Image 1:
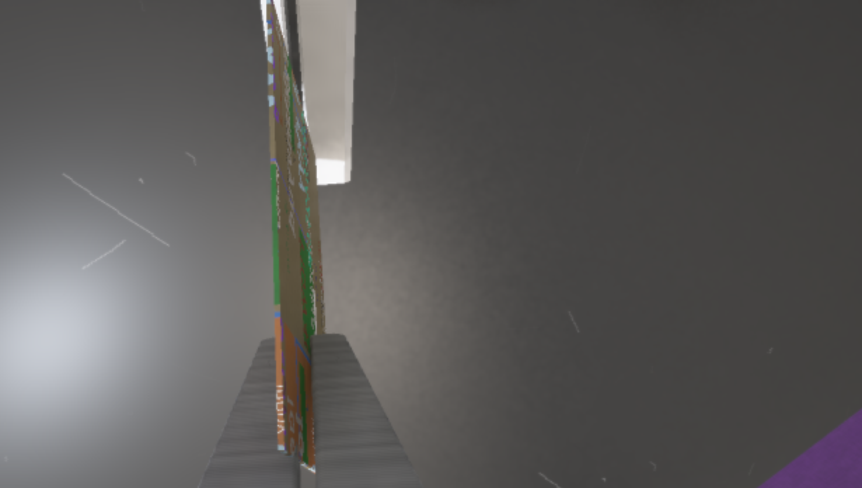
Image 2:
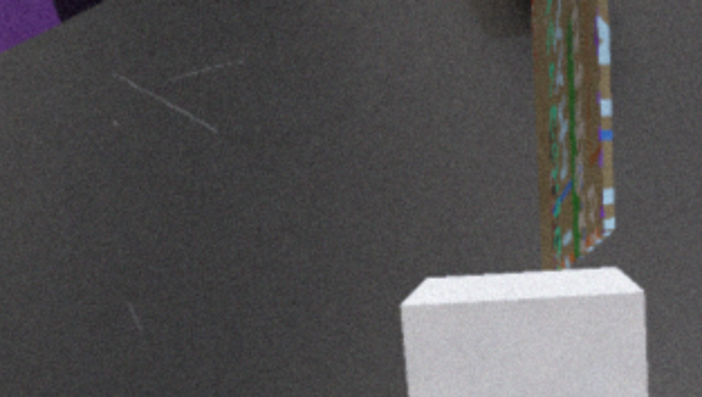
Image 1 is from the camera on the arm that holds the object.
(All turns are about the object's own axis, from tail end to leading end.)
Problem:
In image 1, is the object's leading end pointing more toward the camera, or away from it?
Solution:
away

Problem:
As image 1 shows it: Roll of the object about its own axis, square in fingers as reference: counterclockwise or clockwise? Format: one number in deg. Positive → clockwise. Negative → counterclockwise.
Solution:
-7
